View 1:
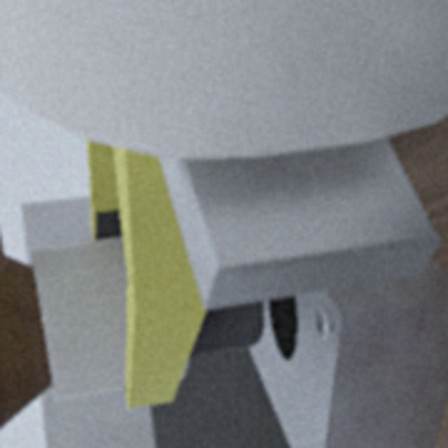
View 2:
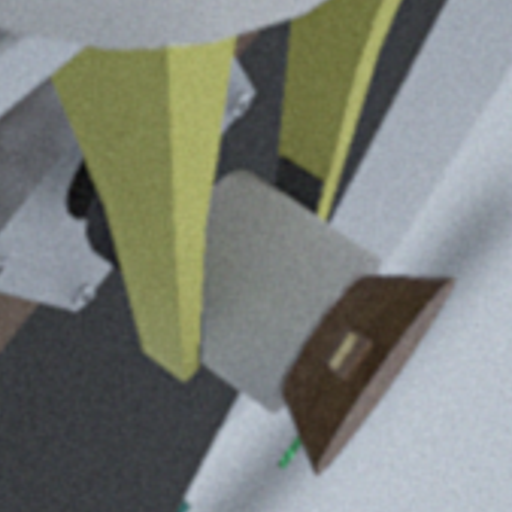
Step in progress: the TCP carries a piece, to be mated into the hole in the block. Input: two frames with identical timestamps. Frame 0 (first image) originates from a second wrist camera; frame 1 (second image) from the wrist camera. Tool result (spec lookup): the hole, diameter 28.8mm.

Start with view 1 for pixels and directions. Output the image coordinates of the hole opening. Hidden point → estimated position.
(281, 306)

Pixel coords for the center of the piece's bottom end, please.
(246, 293)

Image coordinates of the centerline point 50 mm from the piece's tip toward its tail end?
(57, 323)

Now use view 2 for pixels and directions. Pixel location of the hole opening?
(113, 170)

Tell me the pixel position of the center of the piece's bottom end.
(127, 198)

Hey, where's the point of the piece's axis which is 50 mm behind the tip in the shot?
(311, 326)

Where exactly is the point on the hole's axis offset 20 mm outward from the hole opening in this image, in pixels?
(176, 224)

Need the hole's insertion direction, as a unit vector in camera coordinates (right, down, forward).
[-0.73, -0.64, 0.24]

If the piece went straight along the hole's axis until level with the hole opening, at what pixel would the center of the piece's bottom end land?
(100, 174)

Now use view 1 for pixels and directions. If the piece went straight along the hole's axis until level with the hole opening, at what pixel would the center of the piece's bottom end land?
(279, 289)

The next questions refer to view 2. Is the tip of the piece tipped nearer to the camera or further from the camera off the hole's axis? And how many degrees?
further, 1°

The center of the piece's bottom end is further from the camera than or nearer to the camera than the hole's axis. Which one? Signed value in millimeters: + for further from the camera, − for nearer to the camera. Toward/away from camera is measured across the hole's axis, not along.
-4

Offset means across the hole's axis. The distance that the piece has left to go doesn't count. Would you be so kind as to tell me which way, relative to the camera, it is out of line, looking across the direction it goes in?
Toward the camera

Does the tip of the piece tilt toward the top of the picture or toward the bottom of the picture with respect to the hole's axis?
down

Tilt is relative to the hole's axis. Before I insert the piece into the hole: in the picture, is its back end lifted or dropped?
Lifted
